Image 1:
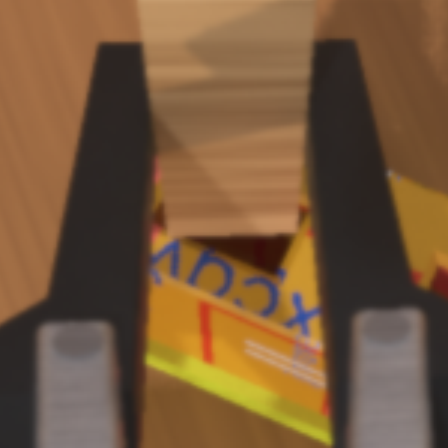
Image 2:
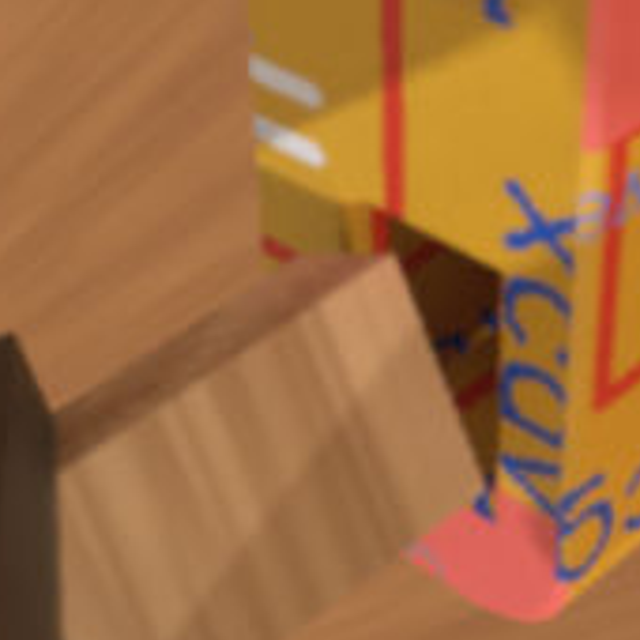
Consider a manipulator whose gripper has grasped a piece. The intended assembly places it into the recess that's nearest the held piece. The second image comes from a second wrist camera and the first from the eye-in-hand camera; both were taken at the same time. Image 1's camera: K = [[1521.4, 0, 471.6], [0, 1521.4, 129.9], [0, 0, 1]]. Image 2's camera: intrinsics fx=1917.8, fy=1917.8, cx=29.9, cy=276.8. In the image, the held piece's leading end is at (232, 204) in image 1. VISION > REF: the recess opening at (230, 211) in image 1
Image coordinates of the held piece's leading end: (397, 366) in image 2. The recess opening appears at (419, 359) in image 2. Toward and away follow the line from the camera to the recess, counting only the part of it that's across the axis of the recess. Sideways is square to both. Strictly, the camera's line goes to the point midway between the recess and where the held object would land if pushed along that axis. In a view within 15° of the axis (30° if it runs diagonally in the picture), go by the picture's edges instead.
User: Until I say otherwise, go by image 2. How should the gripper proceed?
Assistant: Twist the piece 27 degrees clockwise, as seen from its tail end. Then push it straight in.

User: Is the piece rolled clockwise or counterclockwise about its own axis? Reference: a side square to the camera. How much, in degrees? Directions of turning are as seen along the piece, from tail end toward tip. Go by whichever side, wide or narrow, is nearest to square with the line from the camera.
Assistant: clockwise, 25 degrees
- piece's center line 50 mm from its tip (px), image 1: (228, 40)
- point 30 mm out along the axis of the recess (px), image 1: (228, 128)
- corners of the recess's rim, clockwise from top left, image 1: (185, 150), (310, 205), (275, 274), (148, 218)
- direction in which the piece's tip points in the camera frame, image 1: [-0.13, 0.42, 0.90]
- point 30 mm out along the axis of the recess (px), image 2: (96, 588)
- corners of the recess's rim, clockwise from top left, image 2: (354, 210), (488, 280), (482, 503), (359, 426)
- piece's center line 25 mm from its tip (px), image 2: (125, 554)
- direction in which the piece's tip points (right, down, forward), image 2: [0.78, -0.46, 0.43]
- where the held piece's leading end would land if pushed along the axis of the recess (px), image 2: (412, 355)
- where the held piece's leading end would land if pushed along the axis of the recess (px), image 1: (232, 208)
